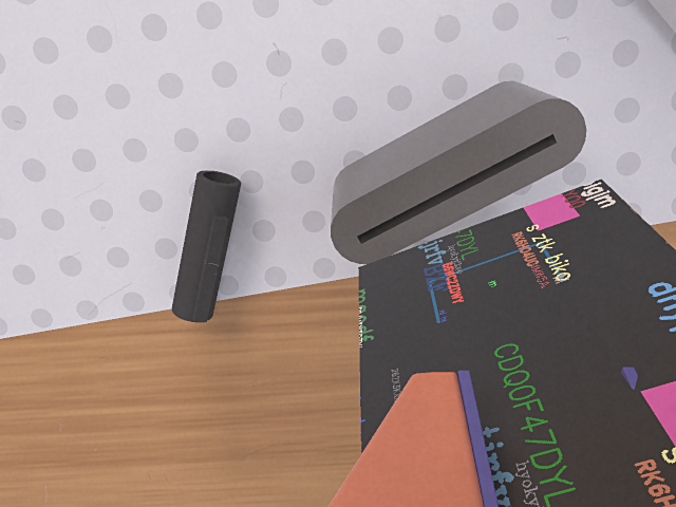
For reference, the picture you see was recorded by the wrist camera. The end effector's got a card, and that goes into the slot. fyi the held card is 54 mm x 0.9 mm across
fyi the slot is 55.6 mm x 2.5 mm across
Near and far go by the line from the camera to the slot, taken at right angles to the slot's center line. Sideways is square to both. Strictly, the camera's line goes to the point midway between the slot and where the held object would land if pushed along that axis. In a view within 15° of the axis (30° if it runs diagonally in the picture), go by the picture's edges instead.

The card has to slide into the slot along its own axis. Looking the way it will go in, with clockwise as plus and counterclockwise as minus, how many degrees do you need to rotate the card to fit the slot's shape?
-6.2°
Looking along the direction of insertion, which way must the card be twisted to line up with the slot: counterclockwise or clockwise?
counterclockwise
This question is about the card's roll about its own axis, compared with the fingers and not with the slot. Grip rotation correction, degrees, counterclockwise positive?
-21.7°
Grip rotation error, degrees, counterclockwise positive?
+21.7°
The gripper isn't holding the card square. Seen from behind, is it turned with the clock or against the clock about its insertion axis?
It's turned against the clock.
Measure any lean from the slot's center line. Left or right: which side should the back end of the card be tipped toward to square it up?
Right
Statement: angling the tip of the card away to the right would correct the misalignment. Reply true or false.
false
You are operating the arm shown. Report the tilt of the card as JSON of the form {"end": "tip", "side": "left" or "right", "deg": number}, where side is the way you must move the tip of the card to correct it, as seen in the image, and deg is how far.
{"end": "tip", "side": "left", "deg": 3.7}
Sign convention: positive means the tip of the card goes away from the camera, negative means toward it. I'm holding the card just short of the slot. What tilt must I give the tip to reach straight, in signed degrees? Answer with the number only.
4.5
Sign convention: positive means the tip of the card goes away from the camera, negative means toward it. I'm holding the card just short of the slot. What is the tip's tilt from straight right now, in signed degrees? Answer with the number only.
-4.5
